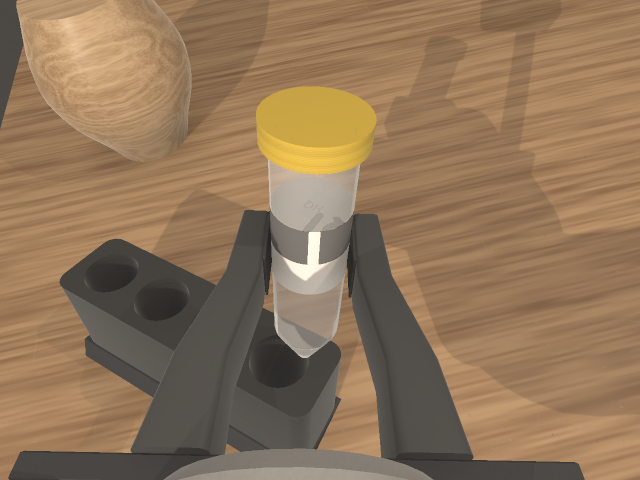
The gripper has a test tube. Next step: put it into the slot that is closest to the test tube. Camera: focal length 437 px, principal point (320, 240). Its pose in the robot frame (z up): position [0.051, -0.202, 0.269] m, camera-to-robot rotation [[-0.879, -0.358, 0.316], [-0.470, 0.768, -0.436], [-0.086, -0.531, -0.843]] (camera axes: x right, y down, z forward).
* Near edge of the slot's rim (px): (278, 387)
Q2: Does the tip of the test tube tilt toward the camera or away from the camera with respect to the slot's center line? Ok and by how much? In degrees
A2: 0°
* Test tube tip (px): (304, 351)
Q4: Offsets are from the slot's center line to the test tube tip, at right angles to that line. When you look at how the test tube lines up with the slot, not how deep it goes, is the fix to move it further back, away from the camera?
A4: Yes
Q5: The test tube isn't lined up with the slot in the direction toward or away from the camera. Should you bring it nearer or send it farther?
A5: Farther
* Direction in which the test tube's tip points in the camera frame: [-0.05, 0.71, 0.71]
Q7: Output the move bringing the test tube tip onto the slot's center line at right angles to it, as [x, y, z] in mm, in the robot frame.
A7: [11.1, 5.4, 1.5]
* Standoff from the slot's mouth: 8.6 mm
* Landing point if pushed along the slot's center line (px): (304, 361)
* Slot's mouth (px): (279, 359)
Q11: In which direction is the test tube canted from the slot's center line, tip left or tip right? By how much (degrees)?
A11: 1° left
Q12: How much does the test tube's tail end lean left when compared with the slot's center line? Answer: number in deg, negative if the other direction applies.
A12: -1
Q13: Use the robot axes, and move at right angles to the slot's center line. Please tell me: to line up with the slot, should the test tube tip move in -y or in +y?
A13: +y
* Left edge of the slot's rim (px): (249, 360)
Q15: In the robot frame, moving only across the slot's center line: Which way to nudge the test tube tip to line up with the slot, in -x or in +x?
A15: +x
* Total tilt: 1°
